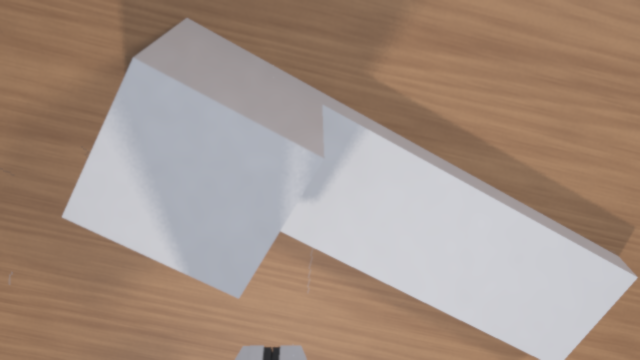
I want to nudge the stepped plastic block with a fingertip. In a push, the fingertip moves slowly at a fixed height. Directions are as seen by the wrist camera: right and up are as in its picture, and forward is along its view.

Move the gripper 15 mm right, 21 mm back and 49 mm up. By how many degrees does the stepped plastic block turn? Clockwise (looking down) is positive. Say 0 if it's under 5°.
0
